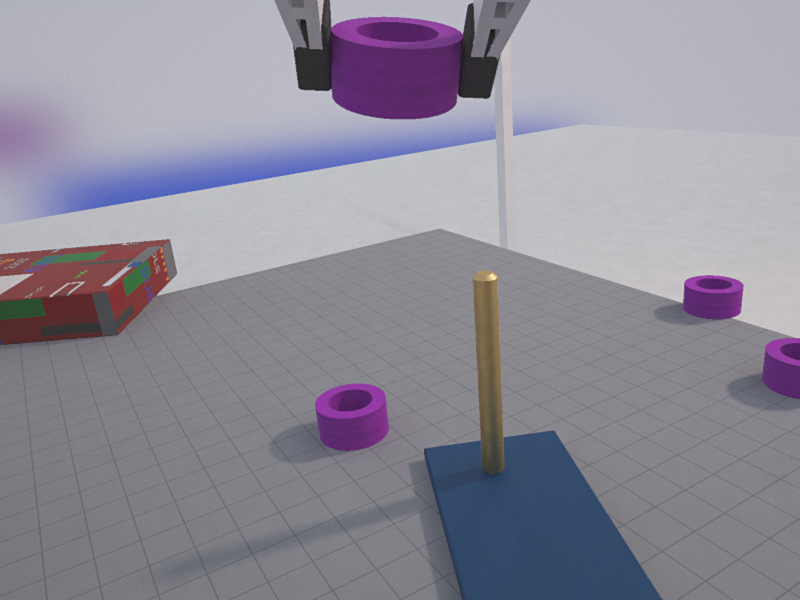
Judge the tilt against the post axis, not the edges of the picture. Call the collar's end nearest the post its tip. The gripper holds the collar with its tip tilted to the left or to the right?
The tip is tilted to the left.
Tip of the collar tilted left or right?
Left
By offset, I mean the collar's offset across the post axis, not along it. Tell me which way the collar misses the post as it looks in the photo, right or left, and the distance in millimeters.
Left, 19 millimeters
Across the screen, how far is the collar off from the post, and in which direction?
19 mm to the left
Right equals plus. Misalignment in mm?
-19 mm
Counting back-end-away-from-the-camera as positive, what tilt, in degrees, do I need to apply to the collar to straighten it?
14 degrees
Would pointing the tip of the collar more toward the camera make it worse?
No
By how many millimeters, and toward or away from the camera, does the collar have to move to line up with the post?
34 mm away from the camera.
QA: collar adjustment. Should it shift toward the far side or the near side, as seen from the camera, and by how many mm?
Far side, 34 mm
